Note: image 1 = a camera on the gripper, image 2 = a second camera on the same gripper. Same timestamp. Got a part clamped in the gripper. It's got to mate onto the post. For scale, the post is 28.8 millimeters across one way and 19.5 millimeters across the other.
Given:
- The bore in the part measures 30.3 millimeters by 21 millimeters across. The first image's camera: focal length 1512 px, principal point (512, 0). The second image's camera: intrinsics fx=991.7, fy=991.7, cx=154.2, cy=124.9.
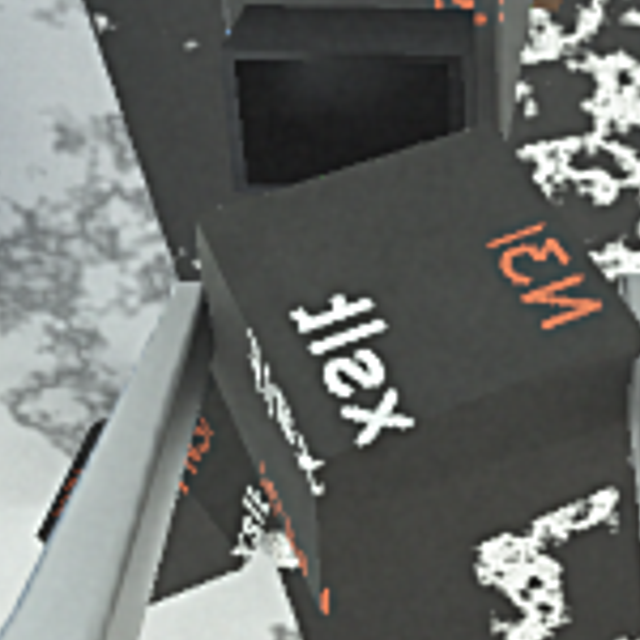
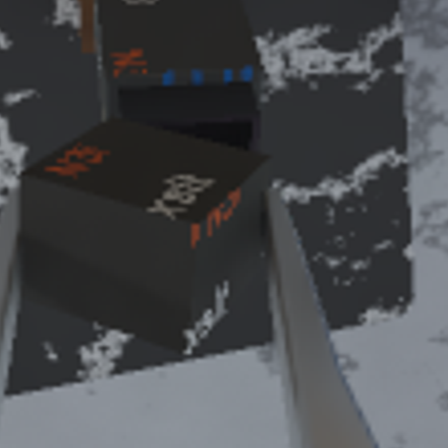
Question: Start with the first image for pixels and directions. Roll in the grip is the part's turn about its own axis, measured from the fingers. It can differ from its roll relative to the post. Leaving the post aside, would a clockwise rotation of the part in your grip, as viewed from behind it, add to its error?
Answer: Yes
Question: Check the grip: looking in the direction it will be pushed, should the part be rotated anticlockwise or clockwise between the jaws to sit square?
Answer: It should be rotated anticlockwise between the jaws.
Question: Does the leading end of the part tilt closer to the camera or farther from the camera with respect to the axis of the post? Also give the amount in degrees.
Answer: 3° closer
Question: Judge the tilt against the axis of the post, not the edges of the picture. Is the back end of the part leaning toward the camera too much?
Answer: No
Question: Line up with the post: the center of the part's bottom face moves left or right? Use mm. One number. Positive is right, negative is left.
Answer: -5.1
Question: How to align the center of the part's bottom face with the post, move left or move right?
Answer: Left
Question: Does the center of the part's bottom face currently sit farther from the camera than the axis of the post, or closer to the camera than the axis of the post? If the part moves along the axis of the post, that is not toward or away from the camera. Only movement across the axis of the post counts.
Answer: Farther
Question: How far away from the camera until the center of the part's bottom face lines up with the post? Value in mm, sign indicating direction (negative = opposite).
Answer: -3.3
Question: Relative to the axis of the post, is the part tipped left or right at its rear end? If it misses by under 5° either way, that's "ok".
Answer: Right
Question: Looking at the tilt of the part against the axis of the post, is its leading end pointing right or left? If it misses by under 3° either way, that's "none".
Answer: Left
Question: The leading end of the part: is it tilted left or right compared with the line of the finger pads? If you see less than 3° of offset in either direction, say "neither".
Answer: Left
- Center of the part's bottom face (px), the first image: (350, 245)
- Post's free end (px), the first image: (345, 126)
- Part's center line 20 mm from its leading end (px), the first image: (428, 379)
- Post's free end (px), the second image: (191, 156)
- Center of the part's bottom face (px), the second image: (184, 192)
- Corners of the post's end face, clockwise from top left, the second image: (122, 122), (261, 114), (255, 188), (124, 196)
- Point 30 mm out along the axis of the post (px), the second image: (211, 253)
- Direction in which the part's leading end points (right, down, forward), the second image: [0.45, -0.31, 0.84]
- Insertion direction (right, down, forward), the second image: [-0.09, -0.58, 0.81]
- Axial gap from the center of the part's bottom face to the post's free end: 17.7 mm
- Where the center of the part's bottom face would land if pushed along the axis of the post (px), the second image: (174, 138)
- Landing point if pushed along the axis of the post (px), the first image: (377, 162)
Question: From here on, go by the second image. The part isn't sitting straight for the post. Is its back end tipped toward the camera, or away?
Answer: Toward
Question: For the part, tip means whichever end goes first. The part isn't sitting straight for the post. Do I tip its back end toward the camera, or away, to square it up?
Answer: Away
